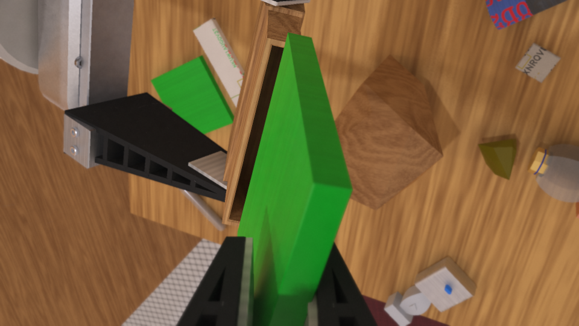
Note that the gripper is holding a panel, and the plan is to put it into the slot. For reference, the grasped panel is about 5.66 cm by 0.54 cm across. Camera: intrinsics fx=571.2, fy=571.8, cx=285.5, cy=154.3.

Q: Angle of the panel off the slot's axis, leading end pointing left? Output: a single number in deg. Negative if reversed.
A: +2

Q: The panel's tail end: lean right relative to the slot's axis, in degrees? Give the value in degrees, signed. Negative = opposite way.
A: +2

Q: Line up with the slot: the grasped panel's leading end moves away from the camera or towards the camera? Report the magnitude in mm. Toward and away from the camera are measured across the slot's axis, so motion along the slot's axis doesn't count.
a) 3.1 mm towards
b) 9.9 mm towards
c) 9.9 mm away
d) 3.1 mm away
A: c

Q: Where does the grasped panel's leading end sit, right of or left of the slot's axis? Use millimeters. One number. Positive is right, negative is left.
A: +3.3

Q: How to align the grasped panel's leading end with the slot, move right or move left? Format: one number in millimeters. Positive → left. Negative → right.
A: +3.3

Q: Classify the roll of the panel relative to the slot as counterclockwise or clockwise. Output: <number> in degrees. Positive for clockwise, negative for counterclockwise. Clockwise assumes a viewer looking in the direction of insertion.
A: 0

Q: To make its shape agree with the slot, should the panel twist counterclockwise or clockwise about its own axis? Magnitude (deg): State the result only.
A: 0°

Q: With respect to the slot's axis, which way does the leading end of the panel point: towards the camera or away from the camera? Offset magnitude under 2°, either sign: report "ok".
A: ok

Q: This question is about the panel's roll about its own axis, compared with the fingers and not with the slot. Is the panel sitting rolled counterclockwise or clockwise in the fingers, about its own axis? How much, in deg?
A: 13° clockwise

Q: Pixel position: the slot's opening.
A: (258,142)

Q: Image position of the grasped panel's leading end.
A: (271,143)

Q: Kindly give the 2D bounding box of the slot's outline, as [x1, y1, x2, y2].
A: [228, 45, 294, 223]

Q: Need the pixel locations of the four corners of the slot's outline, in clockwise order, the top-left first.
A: (272,45), (294,50), (247,223), (228,220)

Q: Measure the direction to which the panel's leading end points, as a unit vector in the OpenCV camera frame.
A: [-0.05, -0.51, 0.86]

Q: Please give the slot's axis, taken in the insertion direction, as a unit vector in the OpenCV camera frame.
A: [-0.01, -0.51, 0.86]

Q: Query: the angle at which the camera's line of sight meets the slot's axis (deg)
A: 29

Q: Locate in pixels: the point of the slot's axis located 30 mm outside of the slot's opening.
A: (255,204)

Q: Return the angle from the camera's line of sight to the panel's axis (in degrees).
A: 30

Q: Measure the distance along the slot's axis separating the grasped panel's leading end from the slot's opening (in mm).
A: 17.9

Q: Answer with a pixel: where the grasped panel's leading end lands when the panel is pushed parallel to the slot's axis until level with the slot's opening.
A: (271,111)

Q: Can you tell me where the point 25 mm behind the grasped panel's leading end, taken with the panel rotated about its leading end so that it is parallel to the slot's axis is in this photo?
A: (269,202)
